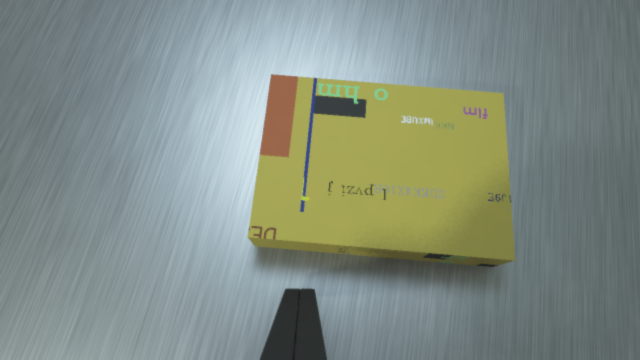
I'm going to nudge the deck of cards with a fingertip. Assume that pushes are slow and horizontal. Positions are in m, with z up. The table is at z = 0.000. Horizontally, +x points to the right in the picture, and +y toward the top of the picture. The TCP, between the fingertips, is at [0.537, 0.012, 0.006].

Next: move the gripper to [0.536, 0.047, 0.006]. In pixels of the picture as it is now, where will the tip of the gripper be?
[296, 206]

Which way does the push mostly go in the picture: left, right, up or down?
up

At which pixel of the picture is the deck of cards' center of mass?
[380, 169]

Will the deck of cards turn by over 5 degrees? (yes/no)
yes
